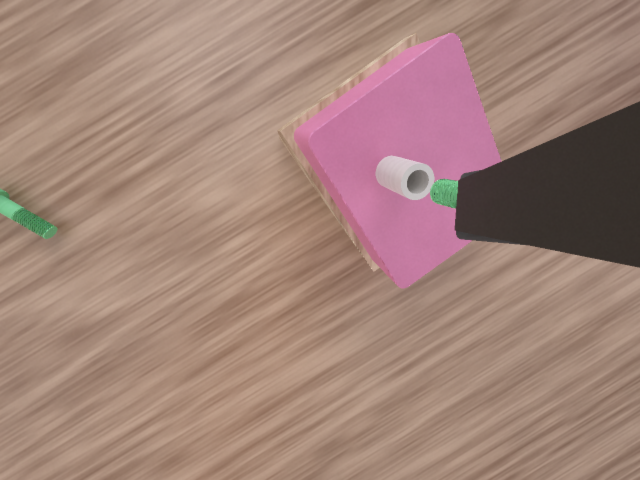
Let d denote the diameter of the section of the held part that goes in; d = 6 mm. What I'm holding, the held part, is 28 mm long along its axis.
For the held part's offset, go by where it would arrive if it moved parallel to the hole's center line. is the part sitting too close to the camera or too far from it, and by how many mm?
too close to the camera, 0.9 mm
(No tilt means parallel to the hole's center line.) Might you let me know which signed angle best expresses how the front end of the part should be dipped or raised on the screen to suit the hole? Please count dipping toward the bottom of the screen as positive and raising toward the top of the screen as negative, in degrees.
-5°
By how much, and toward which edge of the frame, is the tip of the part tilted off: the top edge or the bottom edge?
5° toward the bottom edge
